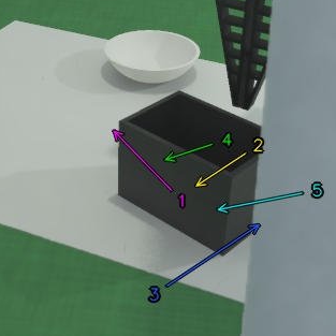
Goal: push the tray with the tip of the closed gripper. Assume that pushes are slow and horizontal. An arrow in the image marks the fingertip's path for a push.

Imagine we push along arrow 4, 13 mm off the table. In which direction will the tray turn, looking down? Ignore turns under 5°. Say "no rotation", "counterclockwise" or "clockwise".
counterclockwise
